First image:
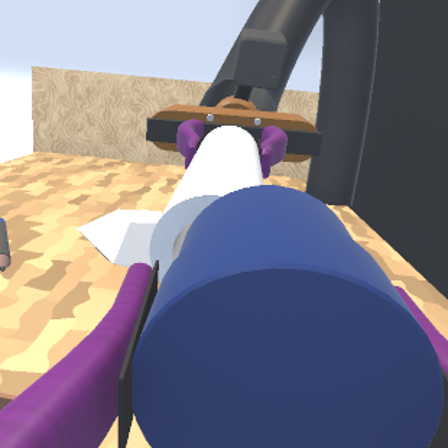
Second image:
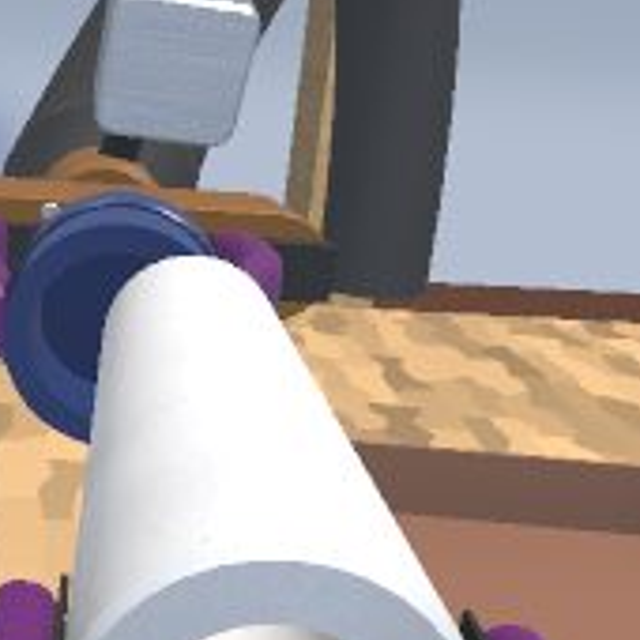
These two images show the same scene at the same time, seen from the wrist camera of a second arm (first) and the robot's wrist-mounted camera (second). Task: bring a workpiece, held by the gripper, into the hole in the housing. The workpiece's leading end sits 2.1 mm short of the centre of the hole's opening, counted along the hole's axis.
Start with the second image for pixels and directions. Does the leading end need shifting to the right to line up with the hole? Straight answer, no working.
no

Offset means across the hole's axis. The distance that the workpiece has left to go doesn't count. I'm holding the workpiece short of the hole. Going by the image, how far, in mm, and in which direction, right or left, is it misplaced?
13.9 mm, right
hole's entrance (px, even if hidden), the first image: (265, 268)
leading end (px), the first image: (211, 255)
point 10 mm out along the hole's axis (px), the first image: (263, 252)
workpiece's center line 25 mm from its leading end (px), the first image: (216, 222)
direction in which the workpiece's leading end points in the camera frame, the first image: [-0.12, 0.33, -0.94]
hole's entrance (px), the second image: (115, 339)
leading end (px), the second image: (189, 342)
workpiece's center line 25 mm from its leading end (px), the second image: (196, 376)
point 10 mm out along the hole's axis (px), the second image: (114, 351)
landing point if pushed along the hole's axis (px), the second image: (189, 339)
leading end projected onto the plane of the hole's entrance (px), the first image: (210, 258)
